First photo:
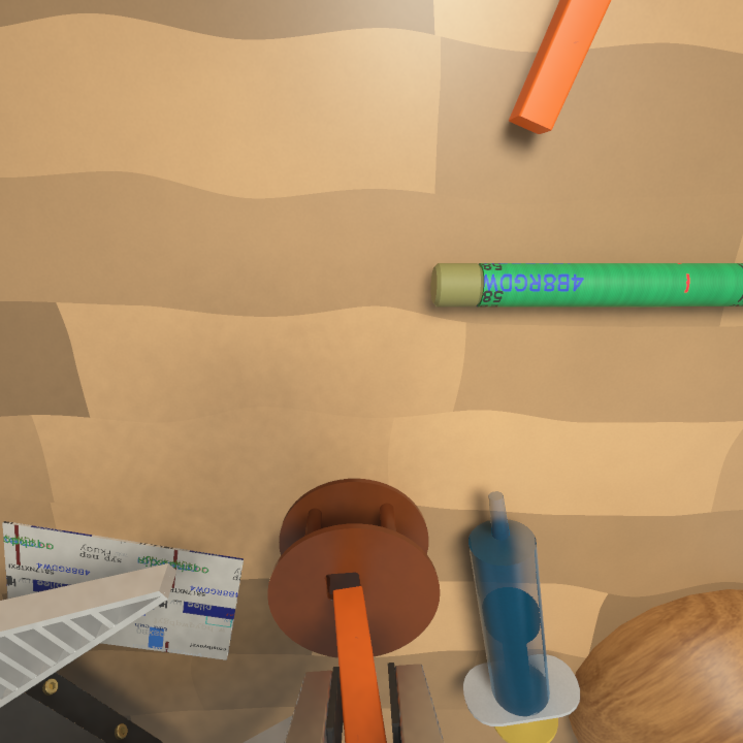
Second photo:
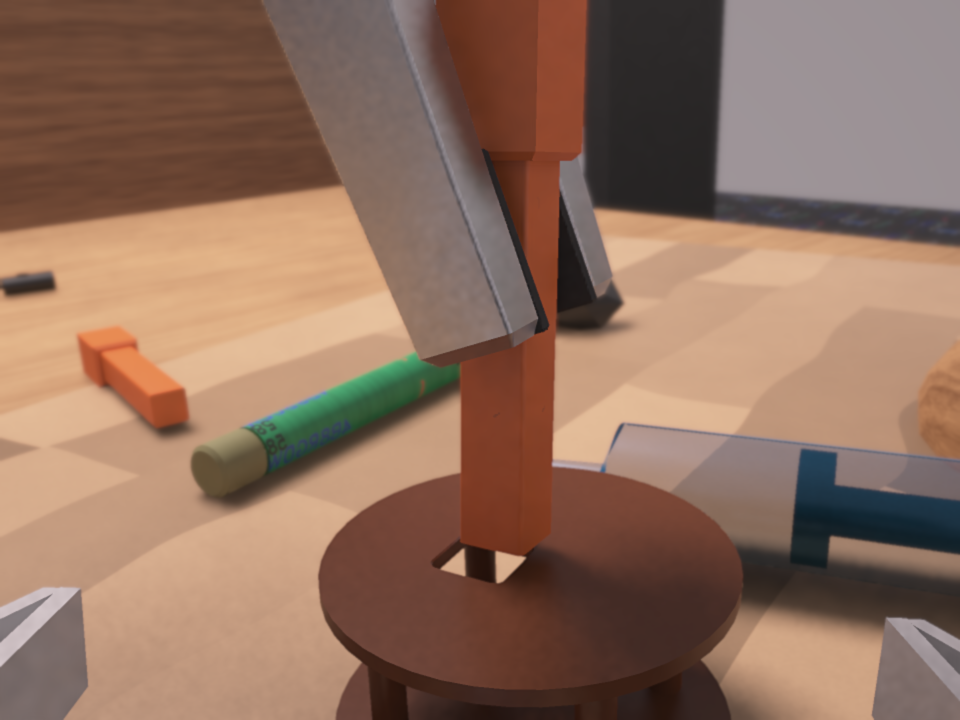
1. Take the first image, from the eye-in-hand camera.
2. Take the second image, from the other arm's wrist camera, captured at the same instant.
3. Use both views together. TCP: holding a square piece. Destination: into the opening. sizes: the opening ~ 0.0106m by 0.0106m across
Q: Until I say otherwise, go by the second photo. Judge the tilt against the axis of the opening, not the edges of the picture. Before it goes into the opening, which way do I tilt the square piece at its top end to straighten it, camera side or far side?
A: Camera side

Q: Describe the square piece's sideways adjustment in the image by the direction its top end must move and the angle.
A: Left, 2°

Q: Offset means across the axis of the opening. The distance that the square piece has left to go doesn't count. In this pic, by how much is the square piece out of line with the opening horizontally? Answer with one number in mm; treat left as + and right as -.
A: -3.2 mm

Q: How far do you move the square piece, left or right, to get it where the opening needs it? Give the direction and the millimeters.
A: 3.2 mm left
